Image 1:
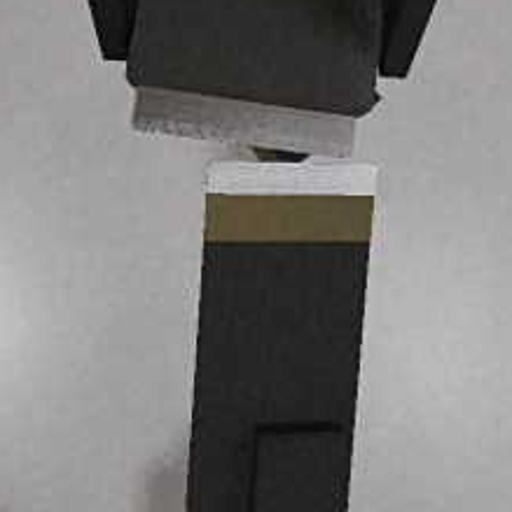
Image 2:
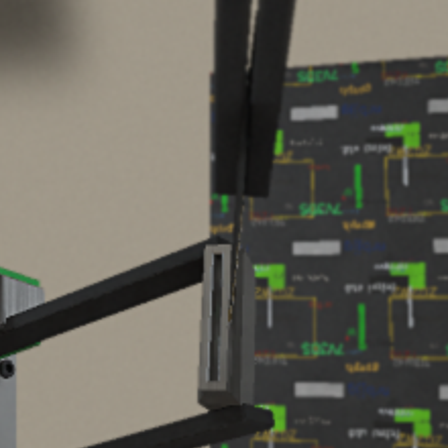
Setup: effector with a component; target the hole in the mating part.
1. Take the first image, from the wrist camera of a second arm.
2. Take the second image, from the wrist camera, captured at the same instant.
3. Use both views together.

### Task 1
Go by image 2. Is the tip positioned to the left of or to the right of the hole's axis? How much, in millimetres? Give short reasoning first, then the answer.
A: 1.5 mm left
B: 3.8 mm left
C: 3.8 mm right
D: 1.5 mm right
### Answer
Tip at x=235, y=270, hole at x=215, y=314
Gap along the axis ≈ 1.3 mm
Pushed straight in, it lands at x=236, y=272
Its miss has a component of 20.7 px right
Scale that way ≈ 5.46 px/mm
Offset = 20.7 / 5.46 = 3.8 mm
Answer: C

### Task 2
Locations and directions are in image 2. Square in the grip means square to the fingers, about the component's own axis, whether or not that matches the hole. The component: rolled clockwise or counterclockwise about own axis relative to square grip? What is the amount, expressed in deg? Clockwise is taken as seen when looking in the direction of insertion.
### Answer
2 deg clockwise

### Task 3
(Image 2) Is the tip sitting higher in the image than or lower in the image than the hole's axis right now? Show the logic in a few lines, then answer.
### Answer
Tip at x=235, y=270, hole at x=215, y=314
Gap along the axis ≈ 1.3 mm
Pushed straight in, it lands at x=236, y=272
Its miss has a component of 41.1 px toward the top of the picture
Scale that way ≈ 5.4 px/mm
Offset = 41.1 / 5.4 = 7.6 mm
Answer: Higher

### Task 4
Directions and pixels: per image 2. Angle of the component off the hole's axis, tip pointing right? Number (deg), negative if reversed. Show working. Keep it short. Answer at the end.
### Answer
Tip at x=235, y=270
50 mm back along its center line: x=245, y=118
If it were straight, that would be at x=169, y=153
The difference has a component of 73.8 px right
At about 7.98 px/mm, that's 73.8 / 7.98 = 9.2 mm
Its tail end leans asin(9.2 / 50) = 11° that way, so its tip points left
Answer: -11

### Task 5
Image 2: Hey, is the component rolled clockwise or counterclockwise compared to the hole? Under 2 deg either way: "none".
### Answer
Clockwise

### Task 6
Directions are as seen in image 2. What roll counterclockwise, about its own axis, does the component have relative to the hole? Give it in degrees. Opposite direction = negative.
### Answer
-4

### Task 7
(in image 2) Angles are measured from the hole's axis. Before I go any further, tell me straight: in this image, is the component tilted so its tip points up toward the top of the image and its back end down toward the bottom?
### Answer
No

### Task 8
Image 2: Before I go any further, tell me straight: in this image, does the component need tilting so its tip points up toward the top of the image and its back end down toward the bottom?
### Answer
Yes
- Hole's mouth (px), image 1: x=240, y=144
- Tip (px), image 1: x=294, y=162
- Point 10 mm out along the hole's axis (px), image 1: x=229, y=227
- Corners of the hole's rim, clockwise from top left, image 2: x=213, y=253, x=222, y=252, x=217, y=380, x=208, y=380
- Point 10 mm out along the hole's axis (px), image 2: x=204, y=300
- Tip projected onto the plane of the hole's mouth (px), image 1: x=296, y=152
